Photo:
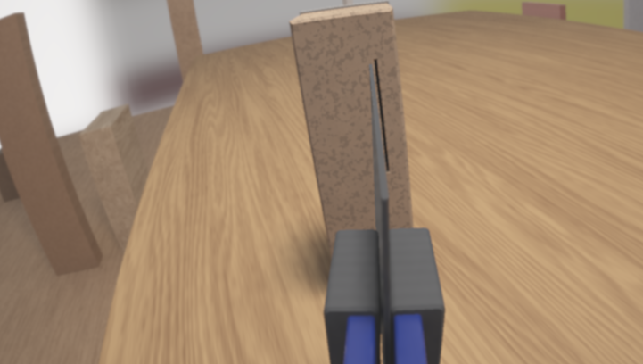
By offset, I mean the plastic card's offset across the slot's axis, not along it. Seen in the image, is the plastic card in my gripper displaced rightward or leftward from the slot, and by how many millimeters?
Leftward, 4 mm

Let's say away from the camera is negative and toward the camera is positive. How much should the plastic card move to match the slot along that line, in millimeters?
-9 mm

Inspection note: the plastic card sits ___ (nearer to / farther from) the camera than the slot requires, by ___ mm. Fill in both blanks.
Nearer to, 9 mm

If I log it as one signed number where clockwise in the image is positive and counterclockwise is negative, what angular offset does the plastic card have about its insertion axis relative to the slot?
4.4°
